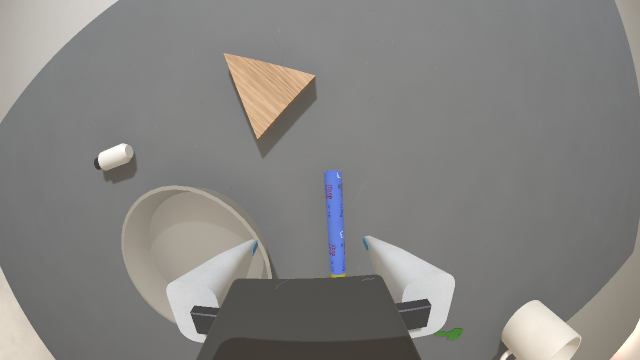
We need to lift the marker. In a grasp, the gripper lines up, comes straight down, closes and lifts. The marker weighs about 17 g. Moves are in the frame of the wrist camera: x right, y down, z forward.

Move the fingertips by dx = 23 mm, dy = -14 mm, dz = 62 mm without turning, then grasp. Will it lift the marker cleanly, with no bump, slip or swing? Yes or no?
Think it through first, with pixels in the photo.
Open fingertips: (296, 212) and (376, 209)
Their height above the table: 8 mm
Way in: clear.
The fingers overlap it by 8 mm from their tips.
Width at the pads: 15 mm
Once gripped, the pads press on it head-on.
Weight: about 17 g
Center of mass: (336, 244), 33 mm horizontally from the middle of where it's gripped
The pads can hold that.
Answer: Yes
